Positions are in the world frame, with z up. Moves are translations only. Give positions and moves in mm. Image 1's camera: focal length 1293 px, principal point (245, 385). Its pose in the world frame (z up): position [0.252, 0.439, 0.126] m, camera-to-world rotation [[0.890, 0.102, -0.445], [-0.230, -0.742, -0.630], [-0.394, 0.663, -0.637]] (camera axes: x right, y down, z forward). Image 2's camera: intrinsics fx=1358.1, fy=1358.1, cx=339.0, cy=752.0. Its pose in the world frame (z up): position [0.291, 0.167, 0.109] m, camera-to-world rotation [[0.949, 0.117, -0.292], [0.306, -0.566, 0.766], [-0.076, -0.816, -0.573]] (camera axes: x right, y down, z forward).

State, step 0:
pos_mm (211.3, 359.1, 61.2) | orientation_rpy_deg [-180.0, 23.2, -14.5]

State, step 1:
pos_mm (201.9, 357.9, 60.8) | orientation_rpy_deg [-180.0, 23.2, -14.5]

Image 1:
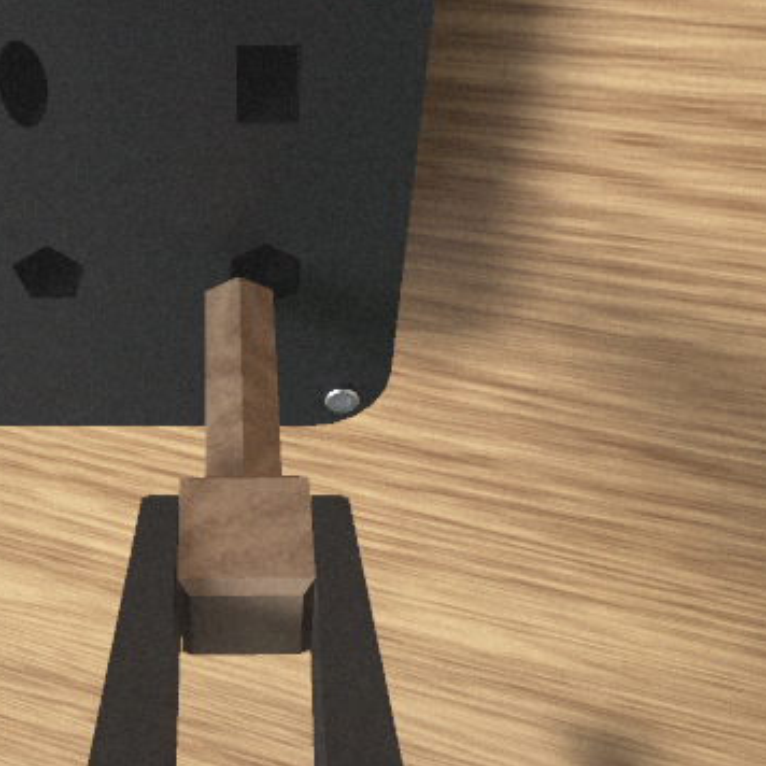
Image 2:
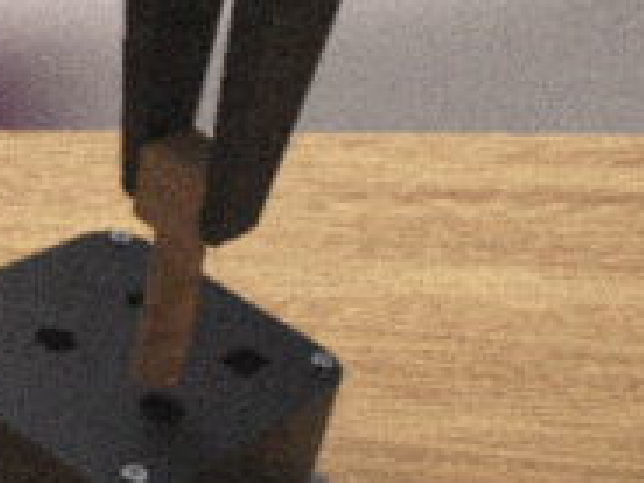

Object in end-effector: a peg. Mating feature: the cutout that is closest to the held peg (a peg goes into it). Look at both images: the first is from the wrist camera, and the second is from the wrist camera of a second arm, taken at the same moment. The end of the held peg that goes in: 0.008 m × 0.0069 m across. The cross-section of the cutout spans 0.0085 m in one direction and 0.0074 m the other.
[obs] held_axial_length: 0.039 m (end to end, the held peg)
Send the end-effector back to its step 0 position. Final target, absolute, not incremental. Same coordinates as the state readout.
(211.3, 359.1, 61.2)

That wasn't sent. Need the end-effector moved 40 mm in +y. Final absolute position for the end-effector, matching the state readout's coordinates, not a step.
(201.9, 397.9, 60.8)

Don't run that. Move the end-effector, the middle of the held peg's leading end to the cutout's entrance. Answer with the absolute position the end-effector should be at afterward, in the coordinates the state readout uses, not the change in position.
(202.6, 357.7, 55.4)

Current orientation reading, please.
[-180.0, 23.2, -14.5]
